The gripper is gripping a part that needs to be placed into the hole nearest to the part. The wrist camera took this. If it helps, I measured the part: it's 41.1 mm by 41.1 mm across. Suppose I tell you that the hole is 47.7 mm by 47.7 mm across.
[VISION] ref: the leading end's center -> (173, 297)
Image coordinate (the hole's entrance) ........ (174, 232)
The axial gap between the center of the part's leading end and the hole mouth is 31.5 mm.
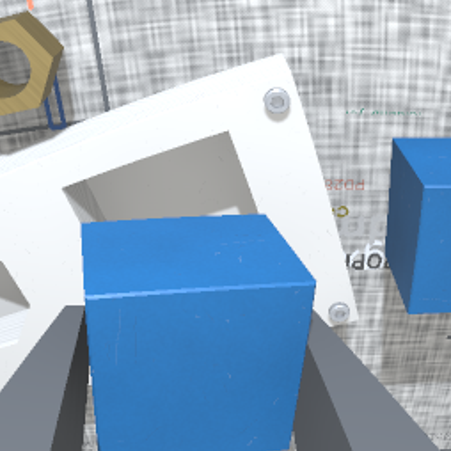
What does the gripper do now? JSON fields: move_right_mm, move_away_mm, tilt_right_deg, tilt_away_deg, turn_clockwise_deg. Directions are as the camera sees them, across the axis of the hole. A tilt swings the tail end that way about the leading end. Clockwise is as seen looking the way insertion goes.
{"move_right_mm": -1.6, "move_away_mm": 0.8, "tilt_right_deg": -12, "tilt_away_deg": 8, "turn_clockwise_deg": -22}

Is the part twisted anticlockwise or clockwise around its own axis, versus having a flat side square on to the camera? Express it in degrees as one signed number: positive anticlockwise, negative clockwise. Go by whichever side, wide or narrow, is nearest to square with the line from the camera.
-16

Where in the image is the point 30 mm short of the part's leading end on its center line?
(197, 372)

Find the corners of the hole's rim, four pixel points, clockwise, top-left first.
(61, 188), (228, 130), (280, 277), (131, 317)

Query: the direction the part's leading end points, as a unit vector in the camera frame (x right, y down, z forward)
[-0.13, -0.57, 0.81]

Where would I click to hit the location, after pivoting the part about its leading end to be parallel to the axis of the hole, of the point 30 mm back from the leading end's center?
(164, 388)

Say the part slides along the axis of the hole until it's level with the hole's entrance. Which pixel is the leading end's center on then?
(180, 230)

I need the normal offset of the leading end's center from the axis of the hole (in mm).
1.8 mm
